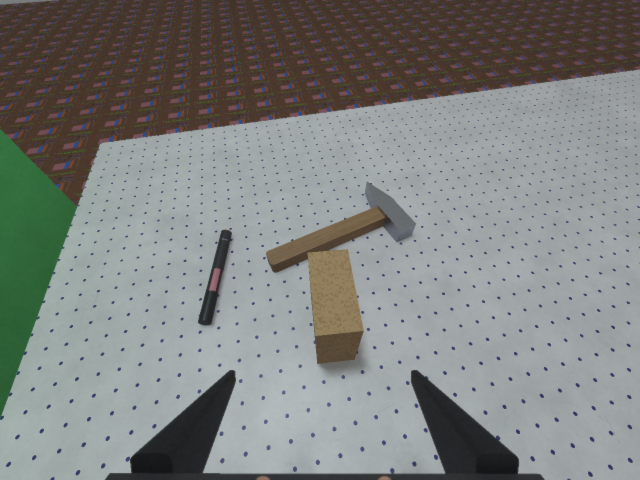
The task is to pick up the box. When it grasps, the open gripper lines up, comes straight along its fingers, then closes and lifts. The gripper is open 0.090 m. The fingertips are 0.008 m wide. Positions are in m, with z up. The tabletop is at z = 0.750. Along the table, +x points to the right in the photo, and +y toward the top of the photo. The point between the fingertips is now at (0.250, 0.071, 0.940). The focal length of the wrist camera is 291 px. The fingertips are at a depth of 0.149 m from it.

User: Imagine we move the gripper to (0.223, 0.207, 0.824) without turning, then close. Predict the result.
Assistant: A finger hits the box on the way in.
